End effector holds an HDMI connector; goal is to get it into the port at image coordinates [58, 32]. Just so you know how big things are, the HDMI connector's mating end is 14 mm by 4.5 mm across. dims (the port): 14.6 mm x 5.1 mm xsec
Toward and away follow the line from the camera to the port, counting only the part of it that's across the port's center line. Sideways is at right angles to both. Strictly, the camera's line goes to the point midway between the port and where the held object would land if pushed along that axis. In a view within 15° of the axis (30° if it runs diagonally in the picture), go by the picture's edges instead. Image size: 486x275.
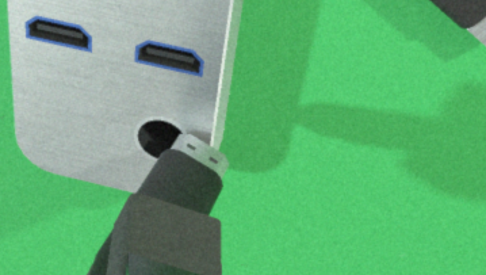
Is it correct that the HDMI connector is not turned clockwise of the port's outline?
No

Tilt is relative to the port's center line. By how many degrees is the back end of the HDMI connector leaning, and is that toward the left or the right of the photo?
6°, toward the left.

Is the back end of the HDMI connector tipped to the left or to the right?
left

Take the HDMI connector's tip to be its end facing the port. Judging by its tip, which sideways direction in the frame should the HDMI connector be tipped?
Left

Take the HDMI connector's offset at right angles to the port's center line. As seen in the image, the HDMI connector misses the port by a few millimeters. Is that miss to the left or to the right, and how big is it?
To the right, 43.5 mm

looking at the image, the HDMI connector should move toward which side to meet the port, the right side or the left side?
the left side

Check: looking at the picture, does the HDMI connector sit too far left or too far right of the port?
Too far right

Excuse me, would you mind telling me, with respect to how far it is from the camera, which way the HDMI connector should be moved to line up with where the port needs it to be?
Nearer the camera
